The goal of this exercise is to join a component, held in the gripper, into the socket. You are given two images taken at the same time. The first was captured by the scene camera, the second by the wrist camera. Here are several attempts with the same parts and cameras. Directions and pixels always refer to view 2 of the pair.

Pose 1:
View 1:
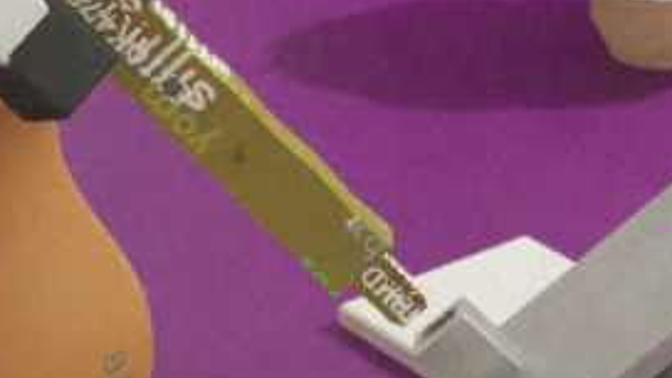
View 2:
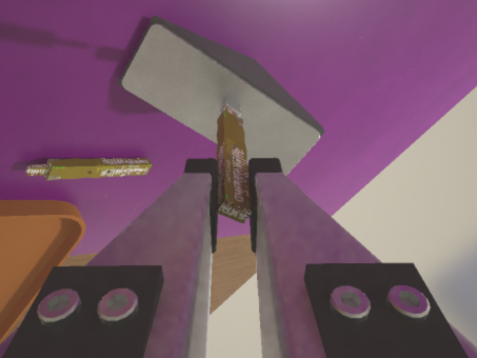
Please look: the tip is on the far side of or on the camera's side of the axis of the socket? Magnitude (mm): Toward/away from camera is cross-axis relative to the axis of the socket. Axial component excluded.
camera's side, 1.9 mm

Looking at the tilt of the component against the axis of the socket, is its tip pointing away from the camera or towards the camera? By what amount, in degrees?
towards, 1°

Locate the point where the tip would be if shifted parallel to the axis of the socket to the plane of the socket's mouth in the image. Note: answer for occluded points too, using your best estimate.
(229, 109)

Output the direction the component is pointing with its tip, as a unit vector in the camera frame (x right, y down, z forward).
[-0.04, -0.54, 0.84]

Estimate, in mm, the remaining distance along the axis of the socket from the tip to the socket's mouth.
2.2 mm

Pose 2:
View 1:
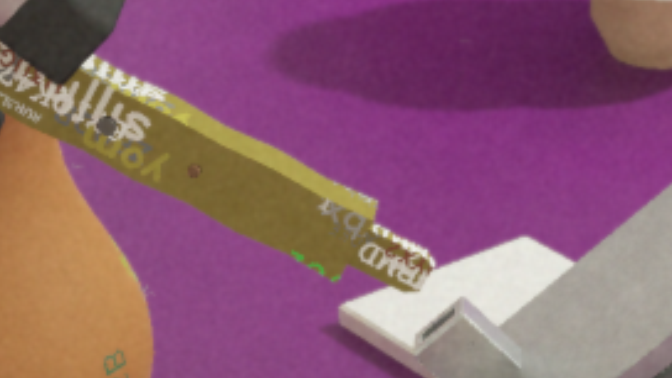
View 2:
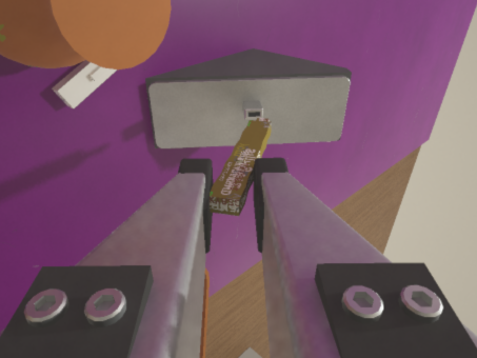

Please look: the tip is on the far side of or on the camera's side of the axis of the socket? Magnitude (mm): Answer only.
far side, 1.3 mm

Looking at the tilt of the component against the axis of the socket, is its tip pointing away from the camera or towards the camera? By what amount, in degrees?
away, 10°

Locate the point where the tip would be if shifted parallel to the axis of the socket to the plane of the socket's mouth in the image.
(261, 114)

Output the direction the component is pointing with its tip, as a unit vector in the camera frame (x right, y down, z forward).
[0.23, -0.46, 0.86]

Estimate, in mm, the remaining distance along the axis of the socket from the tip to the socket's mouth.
5.4 mm

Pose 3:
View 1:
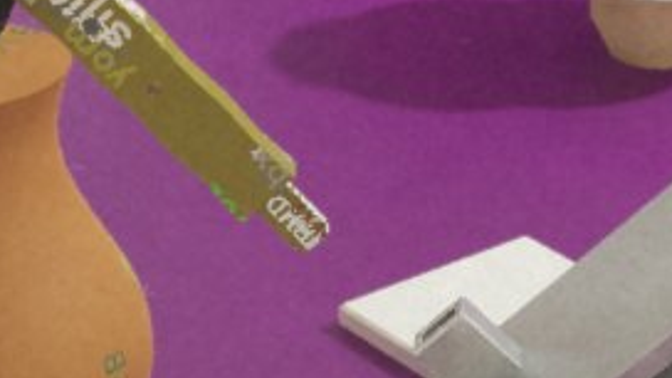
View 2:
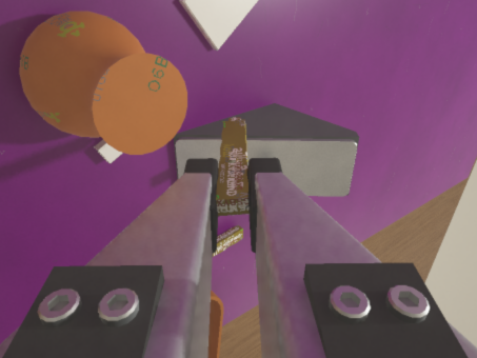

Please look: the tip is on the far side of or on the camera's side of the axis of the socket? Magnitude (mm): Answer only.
camera's side, 31.3 mm

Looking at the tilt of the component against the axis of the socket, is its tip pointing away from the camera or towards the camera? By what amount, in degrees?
away, 1°

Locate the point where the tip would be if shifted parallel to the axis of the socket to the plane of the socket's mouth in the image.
(235, 112)

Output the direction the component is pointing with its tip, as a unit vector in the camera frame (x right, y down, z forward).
[0.01, -0.47, 0.88]

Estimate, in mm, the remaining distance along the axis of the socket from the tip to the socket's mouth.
7.6 mm

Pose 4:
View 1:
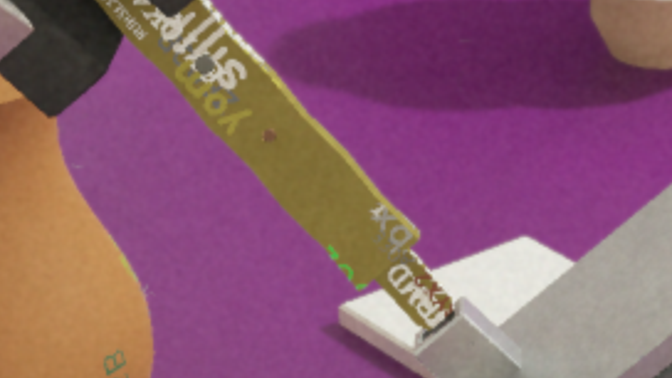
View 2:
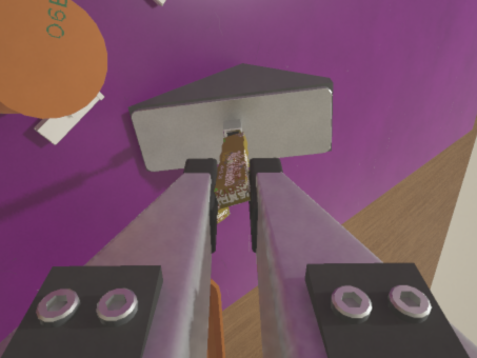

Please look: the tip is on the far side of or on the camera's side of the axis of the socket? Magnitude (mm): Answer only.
far side, 0.6 mm

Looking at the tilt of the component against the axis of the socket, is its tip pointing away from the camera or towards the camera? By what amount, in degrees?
away, 13°

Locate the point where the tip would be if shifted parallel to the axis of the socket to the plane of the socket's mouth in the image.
(235, 135)

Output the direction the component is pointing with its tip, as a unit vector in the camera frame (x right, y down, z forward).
[0.01, -0.32, 0.95]

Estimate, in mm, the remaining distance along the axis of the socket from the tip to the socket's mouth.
0.4 mm

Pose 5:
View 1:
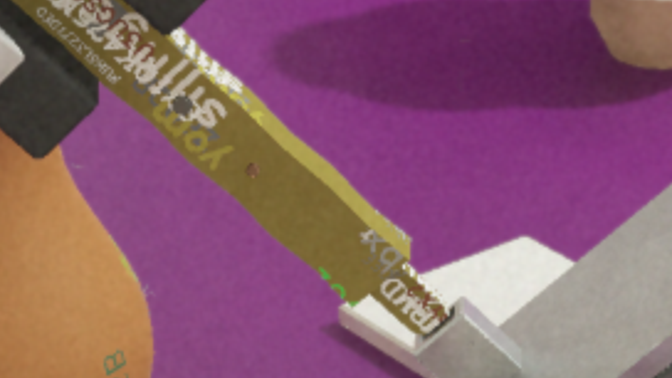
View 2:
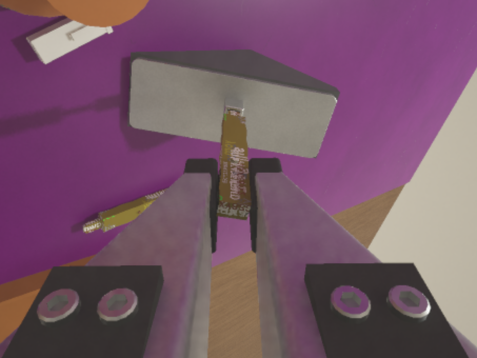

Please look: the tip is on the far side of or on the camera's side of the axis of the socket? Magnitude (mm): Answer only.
0.0 mm

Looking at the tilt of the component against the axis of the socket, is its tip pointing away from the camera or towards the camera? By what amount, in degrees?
0°

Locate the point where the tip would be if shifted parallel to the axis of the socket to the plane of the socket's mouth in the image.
(233, 112)

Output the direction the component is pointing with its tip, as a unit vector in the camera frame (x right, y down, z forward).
[0.00, -0.52, 0.85]

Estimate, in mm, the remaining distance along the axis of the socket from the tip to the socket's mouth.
0.2 mm

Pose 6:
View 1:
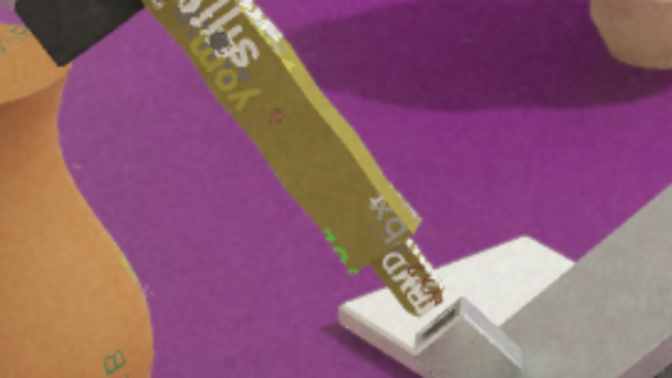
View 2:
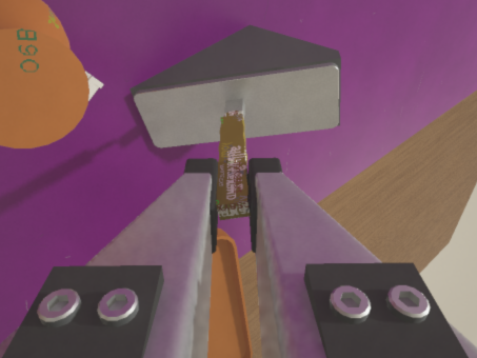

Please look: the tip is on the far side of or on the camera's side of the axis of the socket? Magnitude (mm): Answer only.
camera's side, 2.9 mm

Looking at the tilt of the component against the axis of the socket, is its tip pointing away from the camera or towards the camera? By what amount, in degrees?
away, 13°

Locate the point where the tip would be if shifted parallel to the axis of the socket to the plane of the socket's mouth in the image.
(232, 111)

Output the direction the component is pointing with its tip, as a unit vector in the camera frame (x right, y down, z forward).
[-0.01, -0.52, 0.85]

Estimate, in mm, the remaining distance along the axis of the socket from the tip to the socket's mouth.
0.8 mm
